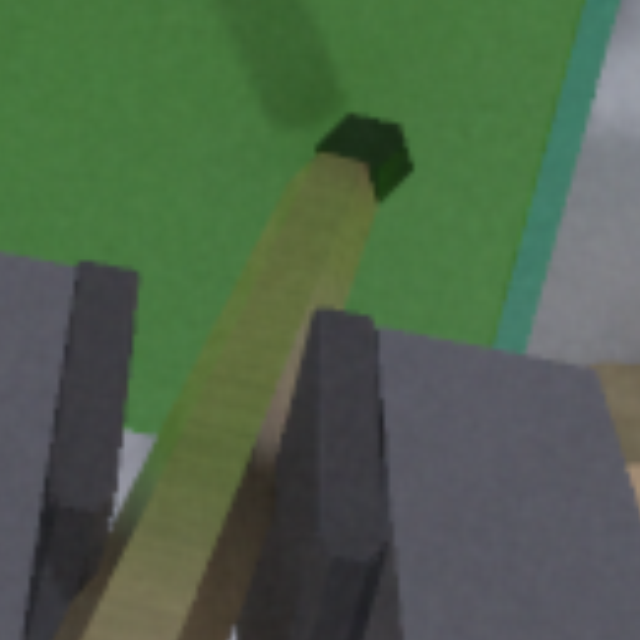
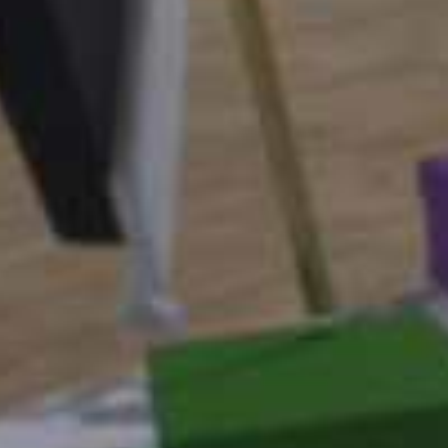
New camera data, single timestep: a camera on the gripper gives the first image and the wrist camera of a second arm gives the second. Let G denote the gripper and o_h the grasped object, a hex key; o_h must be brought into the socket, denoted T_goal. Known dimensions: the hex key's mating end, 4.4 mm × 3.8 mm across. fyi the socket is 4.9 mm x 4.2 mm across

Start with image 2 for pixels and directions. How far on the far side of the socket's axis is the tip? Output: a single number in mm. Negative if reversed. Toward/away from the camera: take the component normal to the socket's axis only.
-1.2
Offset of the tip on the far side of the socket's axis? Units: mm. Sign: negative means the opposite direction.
-1.2
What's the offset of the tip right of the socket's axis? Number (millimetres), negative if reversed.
1.1
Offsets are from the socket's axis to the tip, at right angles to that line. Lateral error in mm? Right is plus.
1.1 mm
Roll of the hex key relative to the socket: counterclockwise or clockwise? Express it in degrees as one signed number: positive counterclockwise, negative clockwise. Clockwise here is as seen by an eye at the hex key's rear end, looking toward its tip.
0
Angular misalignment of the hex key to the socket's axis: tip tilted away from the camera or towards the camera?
away
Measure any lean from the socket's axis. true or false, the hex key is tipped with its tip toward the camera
false
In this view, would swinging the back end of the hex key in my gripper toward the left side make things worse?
Yes
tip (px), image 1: (332, 195)
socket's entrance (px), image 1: (364, 159)
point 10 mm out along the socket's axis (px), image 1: (364, 236)
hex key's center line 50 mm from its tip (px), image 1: (199, 508)
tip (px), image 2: (322, 314)
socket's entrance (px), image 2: (316, 336)
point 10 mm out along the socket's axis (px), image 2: (308, 260)
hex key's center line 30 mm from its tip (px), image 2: (264, 86)
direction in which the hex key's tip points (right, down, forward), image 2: [0.21, 0.89, 0.41]
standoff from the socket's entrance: 3.2 mm
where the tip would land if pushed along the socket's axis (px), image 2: (325, 337)
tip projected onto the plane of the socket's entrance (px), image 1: (333, 171)
